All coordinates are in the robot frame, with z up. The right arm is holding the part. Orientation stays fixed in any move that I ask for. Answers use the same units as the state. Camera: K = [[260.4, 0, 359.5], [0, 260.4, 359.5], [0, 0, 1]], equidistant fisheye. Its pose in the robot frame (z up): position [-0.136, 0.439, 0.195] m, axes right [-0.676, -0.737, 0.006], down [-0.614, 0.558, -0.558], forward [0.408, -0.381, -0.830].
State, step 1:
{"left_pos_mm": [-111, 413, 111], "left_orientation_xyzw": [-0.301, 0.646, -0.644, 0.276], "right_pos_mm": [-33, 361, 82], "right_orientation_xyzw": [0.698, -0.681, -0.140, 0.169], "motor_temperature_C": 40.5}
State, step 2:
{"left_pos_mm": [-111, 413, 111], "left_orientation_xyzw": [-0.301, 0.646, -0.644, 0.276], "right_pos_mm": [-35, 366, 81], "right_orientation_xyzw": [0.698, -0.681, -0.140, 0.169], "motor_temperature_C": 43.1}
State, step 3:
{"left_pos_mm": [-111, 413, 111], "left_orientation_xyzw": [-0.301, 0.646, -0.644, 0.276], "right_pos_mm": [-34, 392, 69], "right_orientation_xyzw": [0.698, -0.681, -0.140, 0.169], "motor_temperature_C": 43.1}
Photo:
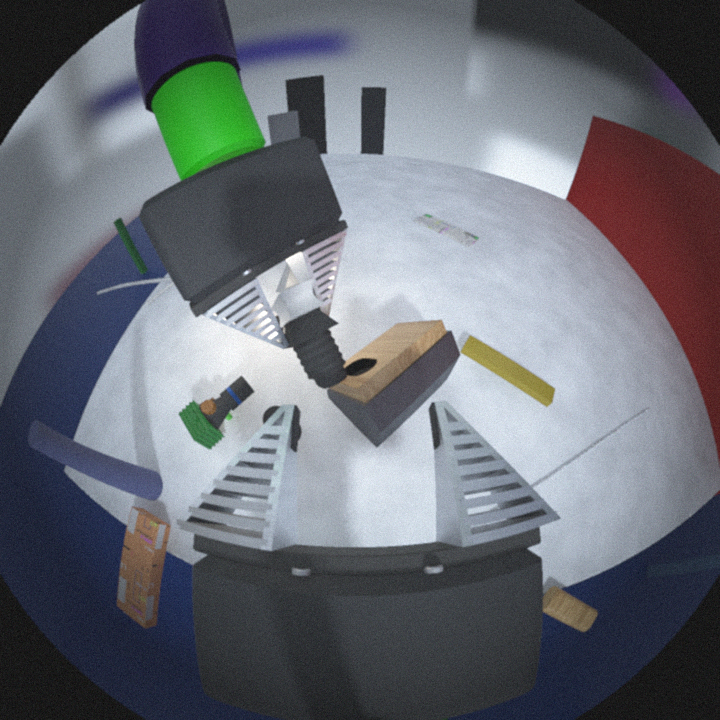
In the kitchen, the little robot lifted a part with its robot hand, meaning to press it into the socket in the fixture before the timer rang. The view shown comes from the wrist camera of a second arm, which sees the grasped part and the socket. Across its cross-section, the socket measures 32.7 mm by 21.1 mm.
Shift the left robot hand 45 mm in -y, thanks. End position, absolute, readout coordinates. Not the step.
[-111, 368, 111]
